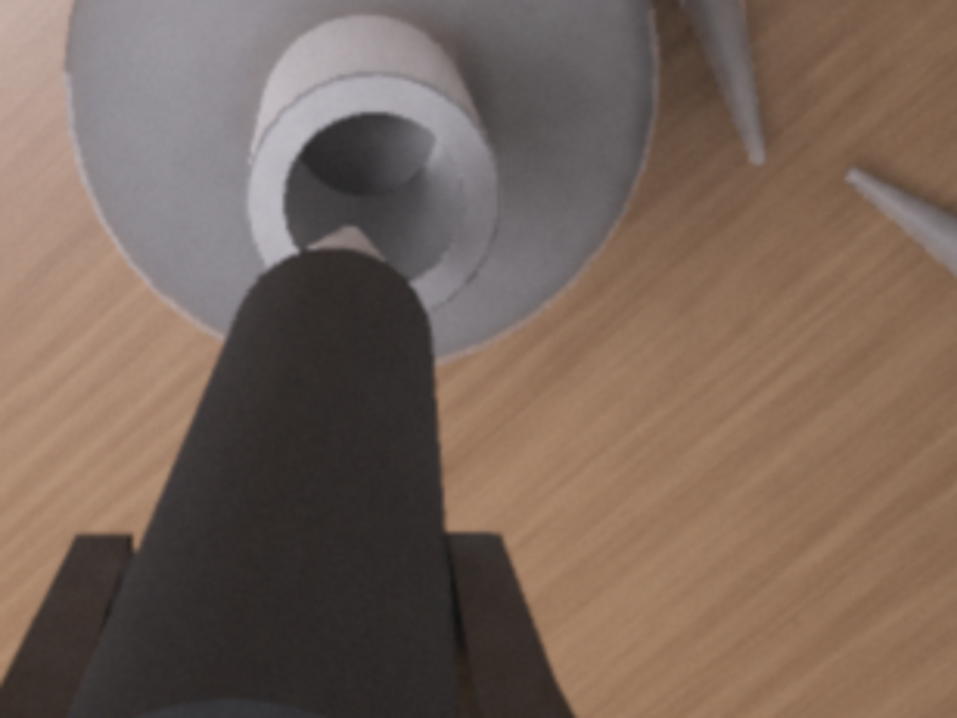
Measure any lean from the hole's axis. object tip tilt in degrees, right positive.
2

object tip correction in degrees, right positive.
-2

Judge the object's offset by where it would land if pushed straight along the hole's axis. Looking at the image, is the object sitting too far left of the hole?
Yes

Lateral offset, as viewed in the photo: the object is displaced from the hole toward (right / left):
Left

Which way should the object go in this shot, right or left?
It should go right.

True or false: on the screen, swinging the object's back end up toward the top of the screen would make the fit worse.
True

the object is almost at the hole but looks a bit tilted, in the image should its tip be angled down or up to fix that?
its tip should be angled up.

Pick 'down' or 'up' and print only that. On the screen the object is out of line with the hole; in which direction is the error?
down
